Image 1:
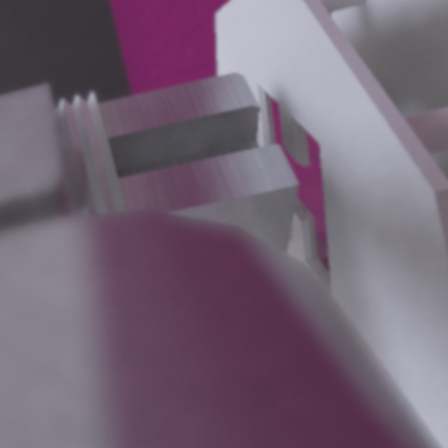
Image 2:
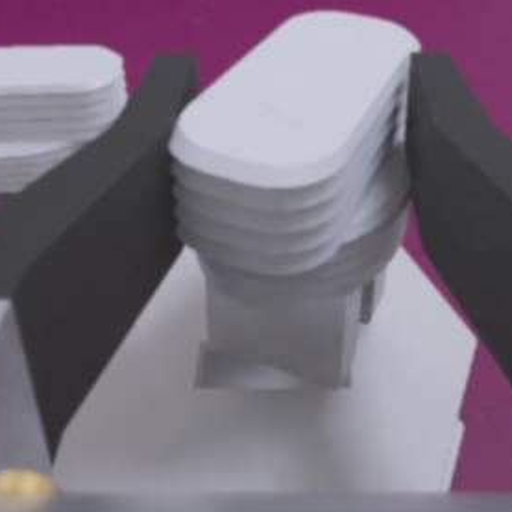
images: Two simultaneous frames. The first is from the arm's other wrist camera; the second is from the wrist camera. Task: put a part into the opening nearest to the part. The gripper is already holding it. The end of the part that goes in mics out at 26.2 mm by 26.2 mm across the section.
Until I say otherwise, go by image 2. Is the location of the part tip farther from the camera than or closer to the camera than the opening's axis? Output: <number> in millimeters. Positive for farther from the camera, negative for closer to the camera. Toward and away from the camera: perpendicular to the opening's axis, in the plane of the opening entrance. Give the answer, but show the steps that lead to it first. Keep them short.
Image 2: tip at (299, 320), opening at (275, 328)
Image 1: tip at (264, 175), opening at (292, 184)
Let g be the gap along the axis, d the offset away from image 2's camera, and s the offset to the right in image 2
s ≈ 4.9 mm
In image 2 it looks 1.4 mm out along the axis: 0.7 g + 0.72 d - 0.02 s = 1.4
In image 1 it looks 4.0 mm out along the axis: 0.97 g + 0.22 d - 0.13 s = 4.0
Solving: g = 5.5 mm, d = -3.3 mm
Final answer: -3.3

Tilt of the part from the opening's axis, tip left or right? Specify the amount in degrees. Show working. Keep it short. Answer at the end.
Tip at (299, 320)
50 mm back along its center line: (309, 96)
If it were straight, that would be at (299, 94)
The difference has a component of 10.0 px right
At about 6.08 px/mm, that's 10.0 / 6.08 = 1.6 mm
Its tail end leans asin(1.6 / 50) = 2° that way, so its tip points left
Final answer: Left, 2 degrees

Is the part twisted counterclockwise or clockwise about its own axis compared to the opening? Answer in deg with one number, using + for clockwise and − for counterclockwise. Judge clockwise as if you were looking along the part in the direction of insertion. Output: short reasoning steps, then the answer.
Across its tip, its midline runs from (243, 300) to (359, 341)
Matched to the opening, that would run from (236, 318) to (363, 321)
So it's rolled about 23° clockwise
Final answer: 23

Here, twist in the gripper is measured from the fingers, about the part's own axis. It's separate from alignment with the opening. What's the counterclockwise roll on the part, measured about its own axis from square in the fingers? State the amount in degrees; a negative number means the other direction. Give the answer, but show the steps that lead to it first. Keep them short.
Across its tip, its midline runs from (243, 300) to (359, 341)
Square in the fingers, that would run from (236, 318) to (363, 321)
So it's rolled about 23° clockwise
Final answer: -23
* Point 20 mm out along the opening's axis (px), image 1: (181, 210)
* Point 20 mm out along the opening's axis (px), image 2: (273, 251)
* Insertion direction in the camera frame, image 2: [0.00, 0.89, 0.45]
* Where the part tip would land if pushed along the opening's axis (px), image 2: (299, 340)
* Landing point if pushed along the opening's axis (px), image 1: (296, 167)

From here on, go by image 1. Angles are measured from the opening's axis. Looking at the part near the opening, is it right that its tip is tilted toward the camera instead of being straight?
No

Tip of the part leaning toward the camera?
No
